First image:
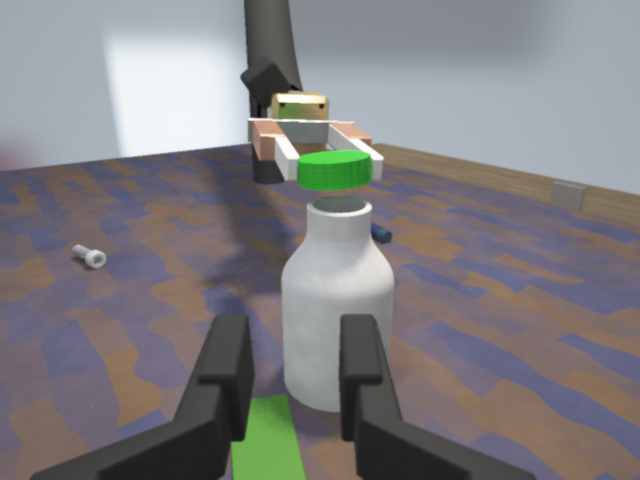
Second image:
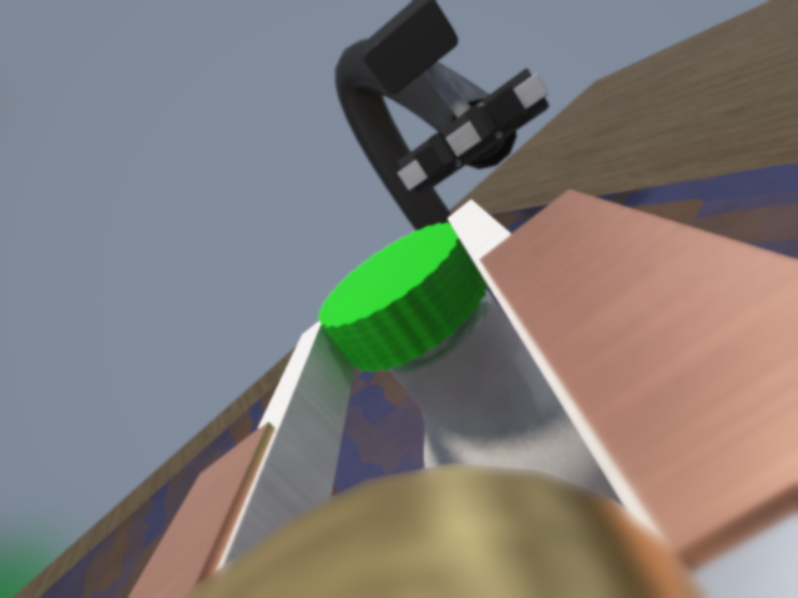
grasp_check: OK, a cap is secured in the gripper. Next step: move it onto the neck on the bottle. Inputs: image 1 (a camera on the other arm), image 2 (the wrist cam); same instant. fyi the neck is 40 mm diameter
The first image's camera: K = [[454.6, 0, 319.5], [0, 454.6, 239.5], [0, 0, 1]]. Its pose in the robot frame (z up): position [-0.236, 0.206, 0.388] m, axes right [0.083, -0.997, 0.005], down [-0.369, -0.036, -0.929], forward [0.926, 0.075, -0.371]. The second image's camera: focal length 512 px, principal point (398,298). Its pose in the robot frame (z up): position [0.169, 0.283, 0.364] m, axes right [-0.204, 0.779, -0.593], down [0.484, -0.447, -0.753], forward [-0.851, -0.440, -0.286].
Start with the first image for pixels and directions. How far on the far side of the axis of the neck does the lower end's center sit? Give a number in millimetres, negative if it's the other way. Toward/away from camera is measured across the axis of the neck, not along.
12.1
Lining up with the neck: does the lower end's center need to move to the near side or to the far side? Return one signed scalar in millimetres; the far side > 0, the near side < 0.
-12.1
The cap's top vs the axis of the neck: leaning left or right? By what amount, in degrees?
Left, 5 degrees
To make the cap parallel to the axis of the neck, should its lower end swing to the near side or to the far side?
Far side
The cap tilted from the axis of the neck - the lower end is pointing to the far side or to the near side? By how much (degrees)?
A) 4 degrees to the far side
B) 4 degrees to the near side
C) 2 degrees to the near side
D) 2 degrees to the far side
C
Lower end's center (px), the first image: (335,181)
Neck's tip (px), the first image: (339,204)
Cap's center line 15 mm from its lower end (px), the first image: (333,158)
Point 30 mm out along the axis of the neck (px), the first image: (340,156)
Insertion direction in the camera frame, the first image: [-0.01, 0.93, 0.37]
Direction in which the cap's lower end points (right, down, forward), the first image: [0.07, 0.94, 0.33]
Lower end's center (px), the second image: (416,315)
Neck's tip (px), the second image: (435,327)
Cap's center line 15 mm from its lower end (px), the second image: (388,274)
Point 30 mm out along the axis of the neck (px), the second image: (378,254)
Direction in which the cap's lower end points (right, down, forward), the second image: [0.54, 0.77, 0.35]
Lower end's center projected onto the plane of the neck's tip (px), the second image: (439,344)
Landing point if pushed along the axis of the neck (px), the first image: (334,199)
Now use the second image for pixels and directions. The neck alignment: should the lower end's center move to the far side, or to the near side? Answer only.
Far side
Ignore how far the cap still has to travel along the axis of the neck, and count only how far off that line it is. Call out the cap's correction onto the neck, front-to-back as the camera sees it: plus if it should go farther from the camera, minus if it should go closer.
+12.2 mm
